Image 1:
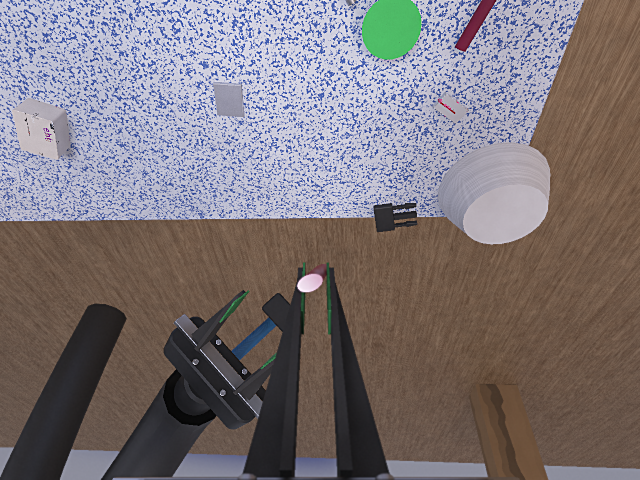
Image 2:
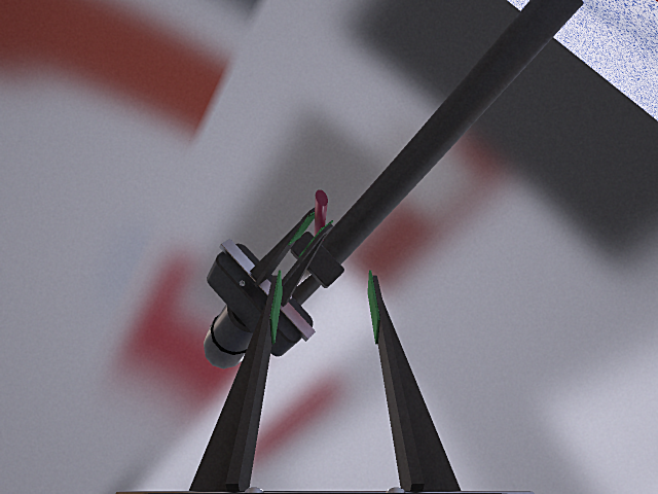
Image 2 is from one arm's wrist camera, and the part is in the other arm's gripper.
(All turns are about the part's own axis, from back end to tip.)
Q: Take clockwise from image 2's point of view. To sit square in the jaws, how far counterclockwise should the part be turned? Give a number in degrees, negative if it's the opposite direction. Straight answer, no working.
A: 22

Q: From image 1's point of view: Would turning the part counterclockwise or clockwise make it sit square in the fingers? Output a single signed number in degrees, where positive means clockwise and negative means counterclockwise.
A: 22

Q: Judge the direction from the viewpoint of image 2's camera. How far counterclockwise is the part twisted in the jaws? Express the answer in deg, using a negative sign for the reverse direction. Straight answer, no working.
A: -22

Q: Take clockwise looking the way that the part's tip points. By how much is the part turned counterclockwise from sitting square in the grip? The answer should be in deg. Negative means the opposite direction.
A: 22
